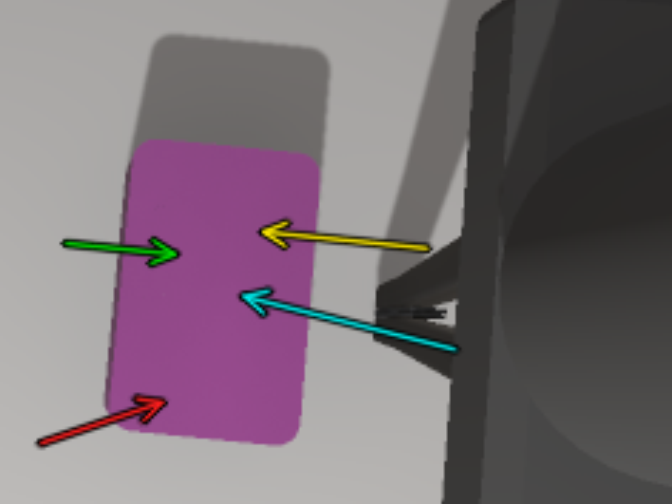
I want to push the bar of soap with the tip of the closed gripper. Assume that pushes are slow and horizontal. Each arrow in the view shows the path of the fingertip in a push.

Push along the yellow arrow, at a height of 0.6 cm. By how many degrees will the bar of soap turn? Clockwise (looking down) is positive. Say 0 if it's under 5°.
-10

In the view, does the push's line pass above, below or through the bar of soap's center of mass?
Above it

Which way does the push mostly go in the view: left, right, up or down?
left

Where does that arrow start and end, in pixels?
From [427, 248] to [263, 232]
